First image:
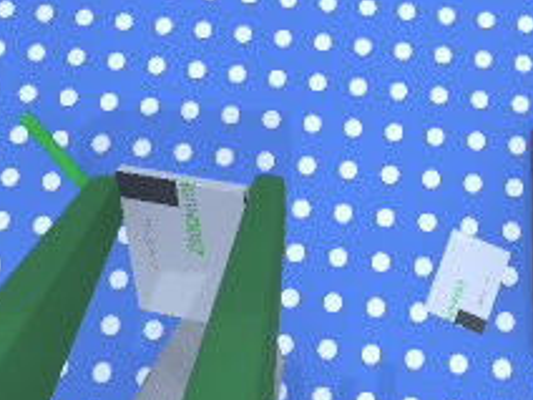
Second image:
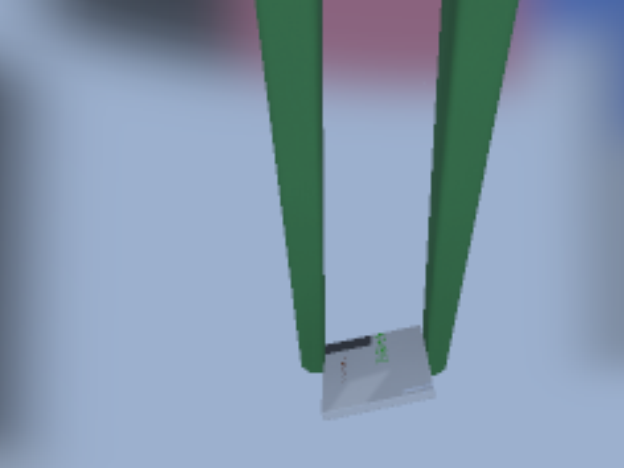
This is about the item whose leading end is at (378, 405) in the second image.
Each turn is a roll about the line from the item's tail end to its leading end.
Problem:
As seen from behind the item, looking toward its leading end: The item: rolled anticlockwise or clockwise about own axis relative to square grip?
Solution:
clockwise

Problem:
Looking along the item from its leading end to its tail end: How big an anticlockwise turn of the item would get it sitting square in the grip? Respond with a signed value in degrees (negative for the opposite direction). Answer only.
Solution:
-14

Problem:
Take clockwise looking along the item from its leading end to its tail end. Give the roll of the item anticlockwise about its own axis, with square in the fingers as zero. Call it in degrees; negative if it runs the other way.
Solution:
14

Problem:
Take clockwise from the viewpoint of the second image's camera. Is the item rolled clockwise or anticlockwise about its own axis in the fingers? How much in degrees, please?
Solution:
anticlockwise, 14 degrees

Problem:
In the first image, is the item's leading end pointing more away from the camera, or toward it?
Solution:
away
